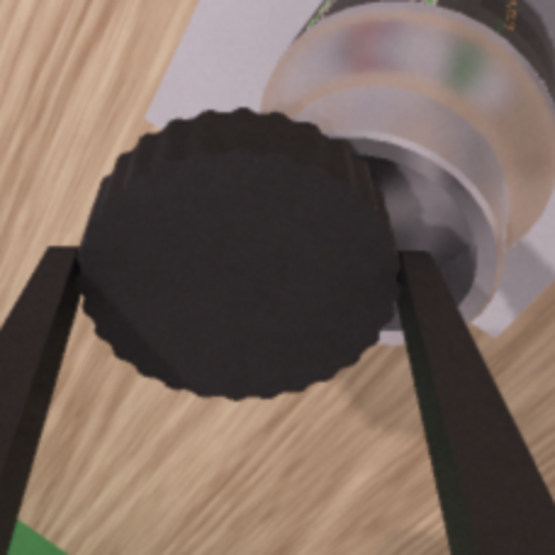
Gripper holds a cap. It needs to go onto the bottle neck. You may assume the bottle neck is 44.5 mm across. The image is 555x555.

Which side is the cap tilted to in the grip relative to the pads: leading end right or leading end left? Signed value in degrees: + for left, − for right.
0
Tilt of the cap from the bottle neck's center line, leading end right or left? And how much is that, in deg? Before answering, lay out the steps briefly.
Leading end at (240, 237)
10 mm back along its center line: (238, 278)
If it were straight, that would be at (218, 275)
The difference has a component of 19.8 px right
At about 6.4 px/mm, that's 19.8 / 6.4 = 3.1 mm
Its back end leans asin(3.1 / 10) = 18° that way, so its leading end points left
So: left, 18°
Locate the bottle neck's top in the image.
(366, 246)
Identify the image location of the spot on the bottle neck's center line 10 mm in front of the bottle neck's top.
(354, 285)
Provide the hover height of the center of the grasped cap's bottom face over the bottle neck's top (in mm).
8.2 mm
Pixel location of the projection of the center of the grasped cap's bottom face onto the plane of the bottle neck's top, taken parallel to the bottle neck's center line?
(256, 210)
